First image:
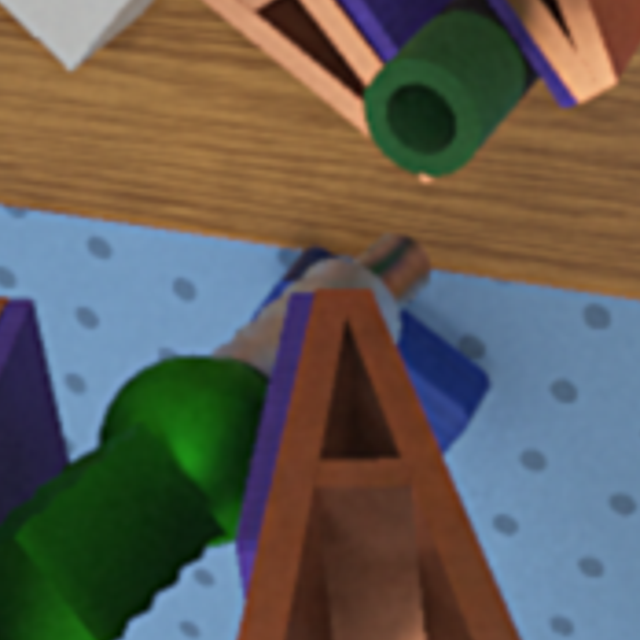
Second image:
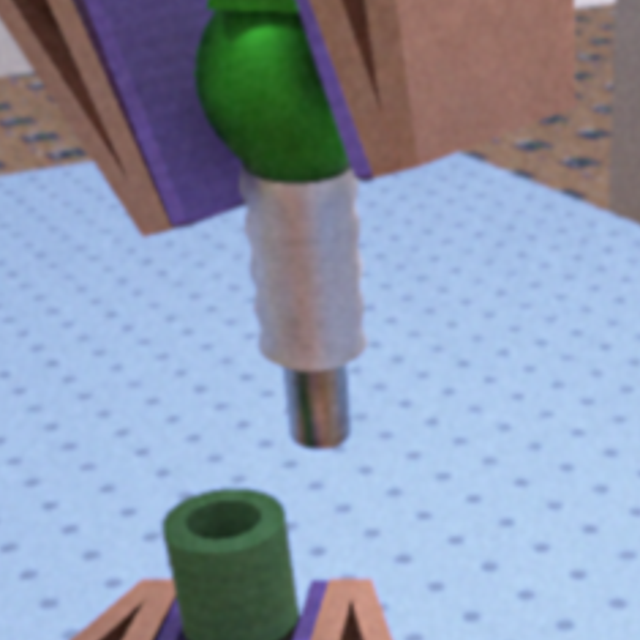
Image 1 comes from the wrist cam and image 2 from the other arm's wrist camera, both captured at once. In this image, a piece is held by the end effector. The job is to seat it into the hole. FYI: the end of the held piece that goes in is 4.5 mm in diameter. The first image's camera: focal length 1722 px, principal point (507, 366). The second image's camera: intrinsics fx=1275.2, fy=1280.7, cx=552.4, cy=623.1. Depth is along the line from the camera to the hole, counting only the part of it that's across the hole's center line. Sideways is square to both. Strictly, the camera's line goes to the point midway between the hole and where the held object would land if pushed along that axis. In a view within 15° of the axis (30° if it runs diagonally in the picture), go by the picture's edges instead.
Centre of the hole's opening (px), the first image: (420, 119)
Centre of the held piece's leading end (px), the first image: (403, 261)
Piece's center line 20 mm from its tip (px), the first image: (242, 409)
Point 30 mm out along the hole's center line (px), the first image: (195, 358)
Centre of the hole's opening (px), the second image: (223, 519)
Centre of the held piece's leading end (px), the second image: (320, 433)
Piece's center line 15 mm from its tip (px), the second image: (304, 237)
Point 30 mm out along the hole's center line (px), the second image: (141, 56)
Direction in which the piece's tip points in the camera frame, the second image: [-0.05, 0.75, 0.66]
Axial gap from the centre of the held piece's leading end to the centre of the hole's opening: 0.26 cm
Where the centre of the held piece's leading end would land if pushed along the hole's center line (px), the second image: (324, 465)
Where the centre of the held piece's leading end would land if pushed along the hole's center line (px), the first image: (418, 243)

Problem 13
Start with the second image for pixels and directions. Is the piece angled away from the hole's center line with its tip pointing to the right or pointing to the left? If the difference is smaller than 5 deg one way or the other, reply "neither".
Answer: neither

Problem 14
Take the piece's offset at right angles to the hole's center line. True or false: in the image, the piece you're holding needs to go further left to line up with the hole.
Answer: True

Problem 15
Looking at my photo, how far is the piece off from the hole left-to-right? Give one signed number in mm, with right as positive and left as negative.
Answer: +7.5 mm

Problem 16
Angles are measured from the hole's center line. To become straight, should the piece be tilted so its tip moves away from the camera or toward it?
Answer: It should be tilted so its tip moves toward the camera.

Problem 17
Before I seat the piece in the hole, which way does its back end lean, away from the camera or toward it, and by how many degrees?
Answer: Toward the camera, by 5 degrees.

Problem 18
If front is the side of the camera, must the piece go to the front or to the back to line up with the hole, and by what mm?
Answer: To the front, 5.8 mm.
